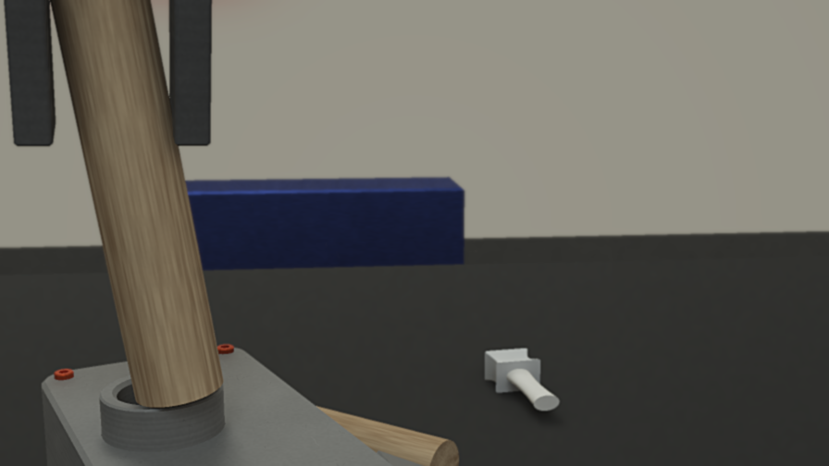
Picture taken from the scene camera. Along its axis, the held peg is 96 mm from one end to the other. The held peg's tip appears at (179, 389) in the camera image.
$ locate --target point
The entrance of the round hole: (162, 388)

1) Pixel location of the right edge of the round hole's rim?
(206, 384)
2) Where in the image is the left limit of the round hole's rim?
(116, 391)
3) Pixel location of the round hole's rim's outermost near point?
(162, 403)
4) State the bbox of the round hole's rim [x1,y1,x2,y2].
[116, 373, 206, 403]
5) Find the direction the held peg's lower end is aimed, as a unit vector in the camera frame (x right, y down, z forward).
[0.13, 0.97, 0.23]
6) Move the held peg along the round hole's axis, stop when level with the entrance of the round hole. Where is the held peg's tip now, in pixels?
(180, 395)
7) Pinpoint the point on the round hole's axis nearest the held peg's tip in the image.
(161, 381)
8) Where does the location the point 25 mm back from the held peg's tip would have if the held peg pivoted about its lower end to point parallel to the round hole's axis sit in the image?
(174, 269)
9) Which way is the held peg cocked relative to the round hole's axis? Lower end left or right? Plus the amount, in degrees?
8.1 degrees right
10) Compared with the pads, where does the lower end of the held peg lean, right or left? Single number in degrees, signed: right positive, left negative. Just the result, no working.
9.5
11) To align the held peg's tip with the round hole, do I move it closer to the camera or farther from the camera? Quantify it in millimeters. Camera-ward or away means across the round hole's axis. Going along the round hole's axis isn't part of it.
5 mm farther
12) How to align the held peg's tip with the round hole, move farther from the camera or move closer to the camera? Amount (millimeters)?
5 mm farther
